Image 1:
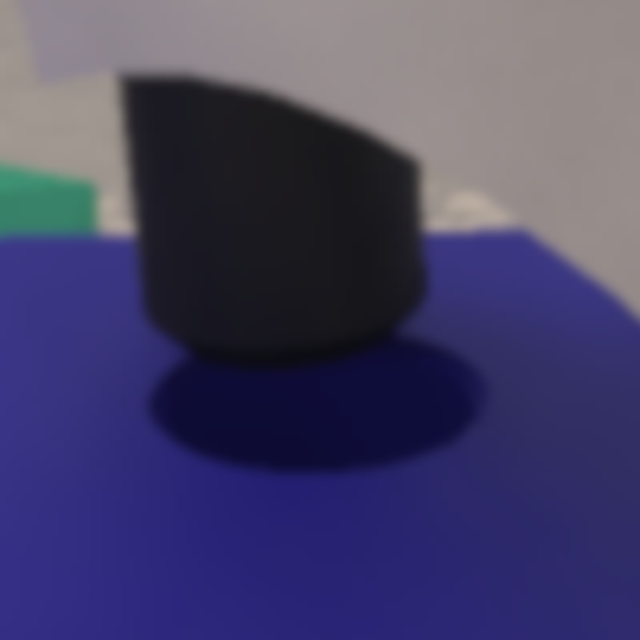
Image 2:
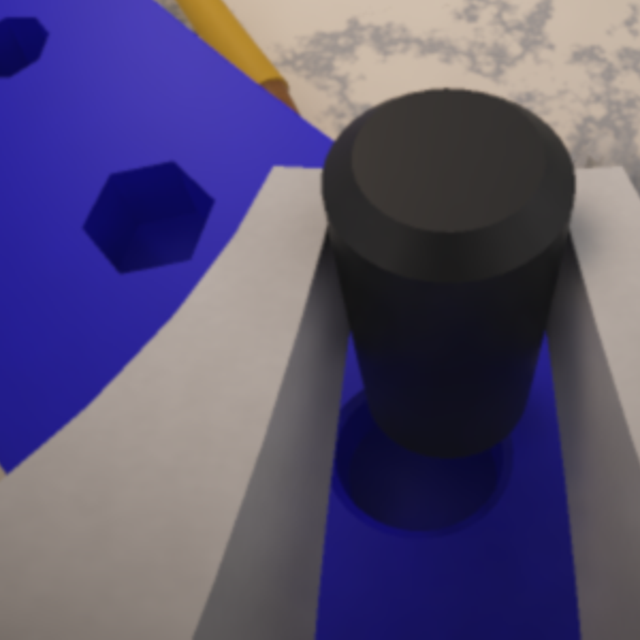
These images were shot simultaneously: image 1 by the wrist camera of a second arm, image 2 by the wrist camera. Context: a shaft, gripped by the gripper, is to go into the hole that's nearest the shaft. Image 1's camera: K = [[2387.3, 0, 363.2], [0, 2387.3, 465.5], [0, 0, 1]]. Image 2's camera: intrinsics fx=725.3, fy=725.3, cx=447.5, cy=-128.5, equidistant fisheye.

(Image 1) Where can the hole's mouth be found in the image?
[319, 396]
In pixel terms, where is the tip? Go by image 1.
[288, 333]
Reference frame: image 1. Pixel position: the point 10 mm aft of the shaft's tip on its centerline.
[273, 151]
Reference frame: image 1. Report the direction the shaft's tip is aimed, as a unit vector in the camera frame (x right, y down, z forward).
[0.07, 0.92, 0.39]
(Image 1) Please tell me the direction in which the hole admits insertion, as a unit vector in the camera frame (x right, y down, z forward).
[0.02, 0.89, 0.45]
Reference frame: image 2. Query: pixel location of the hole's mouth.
[418, 454]
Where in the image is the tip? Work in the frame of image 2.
[447, 393]
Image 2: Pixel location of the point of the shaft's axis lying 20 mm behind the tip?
[447, 299]
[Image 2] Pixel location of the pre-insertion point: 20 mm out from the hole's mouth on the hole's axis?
[409, 398]
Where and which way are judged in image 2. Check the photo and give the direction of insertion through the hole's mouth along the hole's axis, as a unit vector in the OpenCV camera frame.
[0.00, 0.85, 0.53]
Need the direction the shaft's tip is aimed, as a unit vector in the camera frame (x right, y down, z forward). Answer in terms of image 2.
[0.00, 0.89, 0.46]
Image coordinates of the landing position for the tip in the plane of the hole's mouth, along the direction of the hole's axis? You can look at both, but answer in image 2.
[447, 395]
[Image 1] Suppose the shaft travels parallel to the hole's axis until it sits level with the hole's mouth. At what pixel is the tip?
[289, 344]
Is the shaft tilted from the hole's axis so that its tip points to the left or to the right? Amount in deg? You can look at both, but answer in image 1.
3° right
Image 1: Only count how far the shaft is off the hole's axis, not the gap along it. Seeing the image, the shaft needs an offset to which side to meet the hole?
The right
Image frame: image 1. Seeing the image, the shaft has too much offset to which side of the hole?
The left
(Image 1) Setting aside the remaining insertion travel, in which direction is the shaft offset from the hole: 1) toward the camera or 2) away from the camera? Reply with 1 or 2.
2
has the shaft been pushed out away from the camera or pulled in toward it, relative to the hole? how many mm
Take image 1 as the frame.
pushed out away from the camera, 6.6 mm
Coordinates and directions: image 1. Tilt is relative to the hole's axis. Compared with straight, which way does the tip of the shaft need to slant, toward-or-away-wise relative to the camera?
Away from the camera
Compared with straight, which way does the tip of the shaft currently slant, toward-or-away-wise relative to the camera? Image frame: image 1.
Toward the camera
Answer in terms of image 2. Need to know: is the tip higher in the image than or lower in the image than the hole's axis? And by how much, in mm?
6.3 mm higher
